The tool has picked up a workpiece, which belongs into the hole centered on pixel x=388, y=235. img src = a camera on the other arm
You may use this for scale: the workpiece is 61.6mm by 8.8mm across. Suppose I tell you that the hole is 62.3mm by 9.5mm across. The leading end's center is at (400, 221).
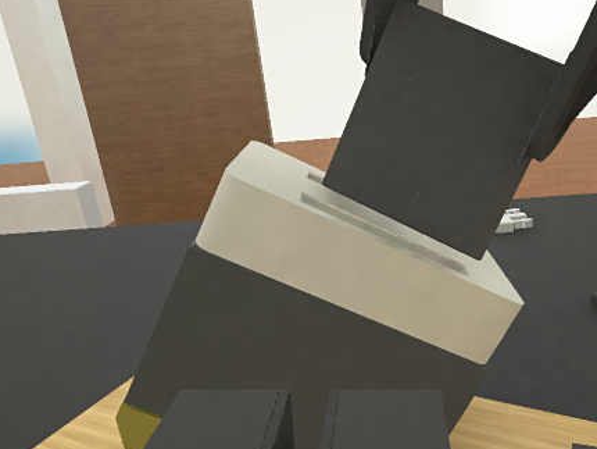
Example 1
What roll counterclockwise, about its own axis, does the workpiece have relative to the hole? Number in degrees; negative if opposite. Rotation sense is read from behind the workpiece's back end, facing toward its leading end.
-19.5

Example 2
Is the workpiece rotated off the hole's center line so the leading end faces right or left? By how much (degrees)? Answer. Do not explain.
3.6° right

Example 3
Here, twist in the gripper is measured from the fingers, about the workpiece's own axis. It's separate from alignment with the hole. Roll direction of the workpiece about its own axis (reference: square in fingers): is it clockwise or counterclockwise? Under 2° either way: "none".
Counterclockwise

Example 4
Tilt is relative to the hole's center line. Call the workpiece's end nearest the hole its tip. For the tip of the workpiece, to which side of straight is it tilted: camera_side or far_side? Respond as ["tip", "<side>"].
["tip", "camera_side"]

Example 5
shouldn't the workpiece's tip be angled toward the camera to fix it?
no

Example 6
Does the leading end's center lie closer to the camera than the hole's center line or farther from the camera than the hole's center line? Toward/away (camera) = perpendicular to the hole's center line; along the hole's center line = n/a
Farther
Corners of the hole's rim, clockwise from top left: (304, 193), (464, 265), (470, 277), (301, 201)
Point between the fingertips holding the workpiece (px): (454, 106)
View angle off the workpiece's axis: 78.0°
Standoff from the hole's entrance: 4 mm
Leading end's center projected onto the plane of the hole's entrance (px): (396, 229)
